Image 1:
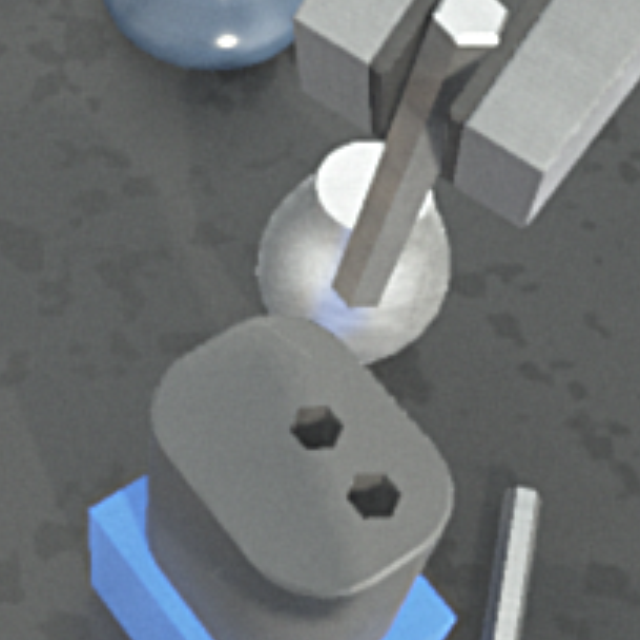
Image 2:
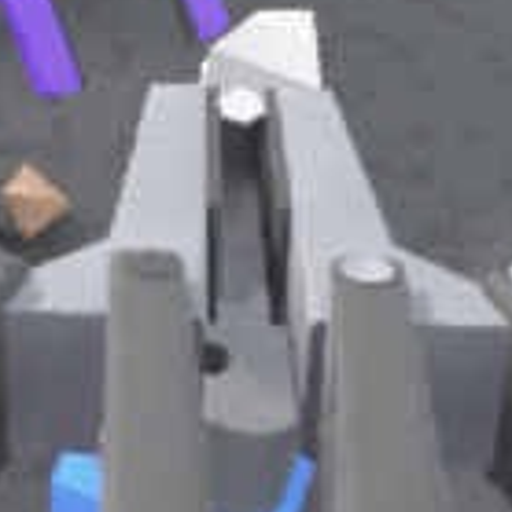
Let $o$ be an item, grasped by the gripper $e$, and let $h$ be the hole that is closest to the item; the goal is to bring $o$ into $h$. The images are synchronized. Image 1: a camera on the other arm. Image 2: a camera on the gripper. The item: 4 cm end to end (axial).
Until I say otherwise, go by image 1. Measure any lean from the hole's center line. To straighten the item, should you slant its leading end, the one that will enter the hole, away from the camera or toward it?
toward

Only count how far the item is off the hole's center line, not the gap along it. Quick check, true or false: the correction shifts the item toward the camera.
True

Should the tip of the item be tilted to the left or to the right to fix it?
The tip should be tilted to the right.

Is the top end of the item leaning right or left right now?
Right

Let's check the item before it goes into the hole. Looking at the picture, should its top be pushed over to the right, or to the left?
Left
